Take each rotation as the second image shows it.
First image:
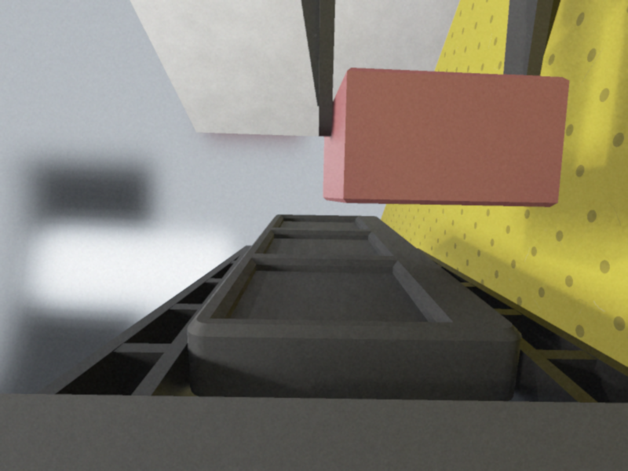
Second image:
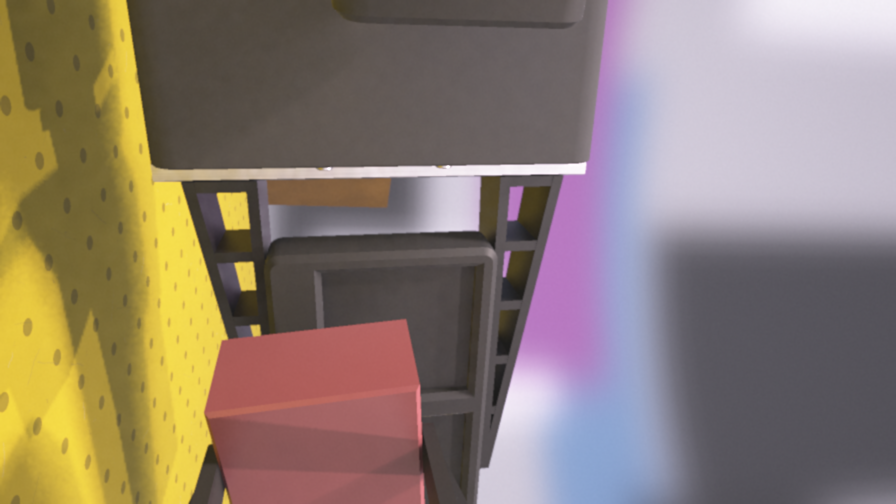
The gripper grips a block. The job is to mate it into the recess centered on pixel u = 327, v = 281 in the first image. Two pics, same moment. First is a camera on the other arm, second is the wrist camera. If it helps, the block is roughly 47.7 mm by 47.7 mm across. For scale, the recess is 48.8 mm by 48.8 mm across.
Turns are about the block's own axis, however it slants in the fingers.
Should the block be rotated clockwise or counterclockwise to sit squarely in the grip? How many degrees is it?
4° clockwise
